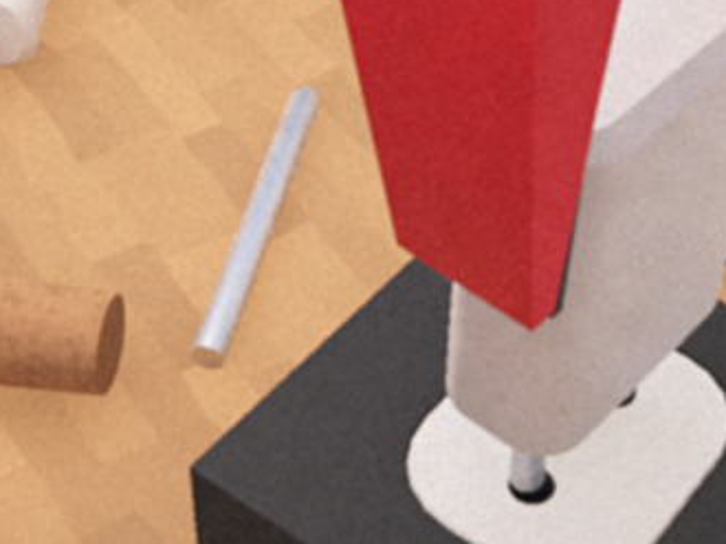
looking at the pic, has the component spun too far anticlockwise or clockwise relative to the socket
clockwise
